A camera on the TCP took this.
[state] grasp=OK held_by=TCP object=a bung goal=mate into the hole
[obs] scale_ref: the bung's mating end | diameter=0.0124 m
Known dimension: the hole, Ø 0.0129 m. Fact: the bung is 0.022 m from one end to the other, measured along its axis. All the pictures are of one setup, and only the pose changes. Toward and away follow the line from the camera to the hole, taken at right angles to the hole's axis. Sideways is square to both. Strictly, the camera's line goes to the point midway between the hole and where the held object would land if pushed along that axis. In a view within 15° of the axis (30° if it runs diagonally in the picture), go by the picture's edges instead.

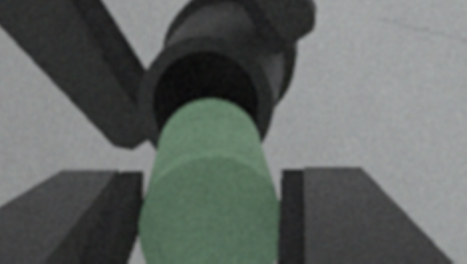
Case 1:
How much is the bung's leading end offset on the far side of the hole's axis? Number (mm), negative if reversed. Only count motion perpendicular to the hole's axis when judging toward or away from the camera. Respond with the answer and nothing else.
2

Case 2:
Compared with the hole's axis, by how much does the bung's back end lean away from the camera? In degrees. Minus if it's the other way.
-3.3

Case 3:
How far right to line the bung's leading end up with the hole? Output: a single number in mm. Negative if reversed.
-3

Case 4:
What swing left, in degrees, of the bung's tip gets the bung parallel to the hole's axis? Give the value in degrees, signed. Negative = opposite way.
-7.3

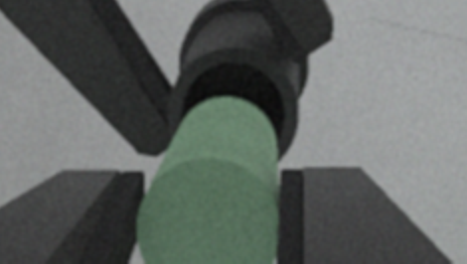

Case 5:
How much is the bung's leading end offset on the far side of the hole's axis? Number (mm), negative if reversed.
0

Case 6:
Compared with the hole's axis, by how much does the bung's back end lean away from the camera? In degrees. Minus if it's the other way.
0.0

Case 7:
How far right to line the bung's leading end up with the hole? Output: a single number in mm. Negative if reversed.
0

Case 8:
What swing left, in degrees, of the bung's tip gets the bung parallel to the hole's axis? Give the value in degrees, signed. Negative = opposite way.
0.0

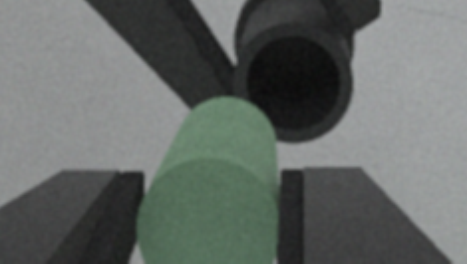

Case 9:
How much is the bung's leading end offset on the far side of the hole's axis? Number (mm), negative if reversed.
1

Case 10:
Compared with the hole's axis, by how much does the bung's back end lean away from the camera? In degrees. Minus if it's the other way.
0.0

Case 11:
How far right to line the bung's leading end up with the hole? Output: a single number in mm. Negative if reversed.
7

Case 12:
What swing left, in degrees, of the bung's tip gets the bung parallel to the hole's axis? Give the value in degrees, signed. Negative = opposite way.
0.0

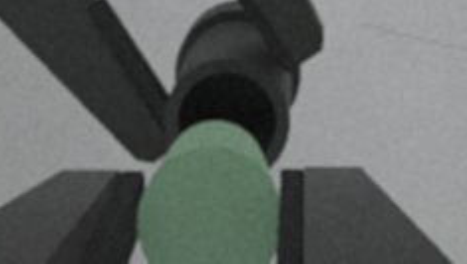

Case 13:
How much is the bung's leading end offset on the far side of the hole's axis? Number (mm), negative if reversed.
0

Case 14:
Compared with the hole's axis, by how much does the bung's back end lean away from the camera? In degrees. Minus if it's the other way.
-9.9

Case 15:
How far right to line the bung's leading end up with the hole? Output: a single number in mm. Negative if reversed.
0

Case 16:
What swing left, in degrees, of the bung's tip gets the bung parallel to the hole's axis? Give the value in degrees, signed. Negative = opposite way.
-1.3

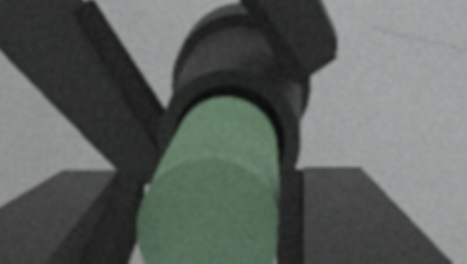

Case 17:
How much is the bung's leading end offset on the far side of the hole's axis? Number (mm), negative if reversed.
0

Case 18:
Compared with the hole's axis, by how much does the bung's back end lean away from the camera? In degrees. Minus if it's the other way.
0.0

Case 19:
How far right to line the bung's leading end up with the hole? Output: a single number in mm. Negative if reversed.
0

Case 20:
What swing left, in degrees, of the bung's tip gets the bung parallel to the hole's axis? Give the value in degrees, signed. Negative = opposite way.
0.0

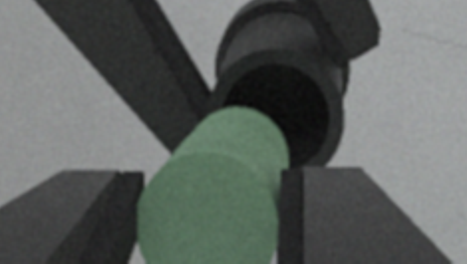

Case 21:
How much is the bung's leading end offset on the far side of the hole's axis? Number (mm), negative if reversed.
3

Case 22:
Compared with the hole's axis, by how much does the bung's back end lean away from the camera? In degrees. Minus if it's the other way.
-2.5

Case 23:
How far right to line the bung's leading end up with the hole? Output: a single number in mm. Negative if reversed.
3

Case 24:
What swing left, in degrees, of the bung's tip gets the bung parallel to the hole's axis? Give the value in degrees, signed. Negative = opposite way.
3.5

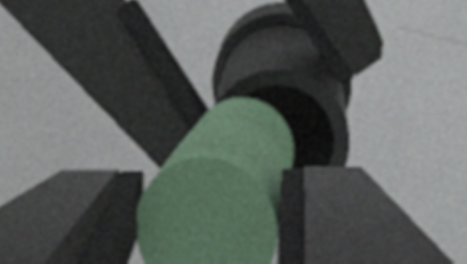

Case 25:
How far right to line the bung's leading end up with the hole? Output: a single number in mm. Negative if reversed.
4

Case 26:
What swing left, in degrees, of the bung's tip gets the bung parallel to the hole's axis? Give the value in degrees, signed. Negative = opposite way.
5.7

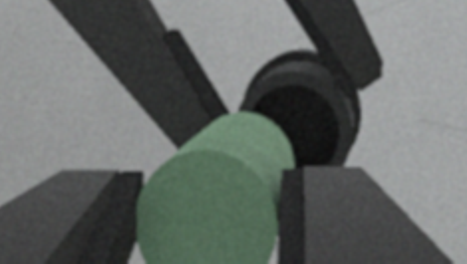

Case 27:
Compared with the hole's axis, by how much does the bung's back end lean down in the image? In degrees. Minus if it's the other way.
4.8

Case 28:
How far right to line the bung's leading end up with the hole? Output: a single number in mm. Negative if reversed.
4

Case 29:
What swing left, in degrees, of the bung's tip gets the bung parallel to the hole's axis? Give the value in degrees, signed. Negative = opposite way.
3.1
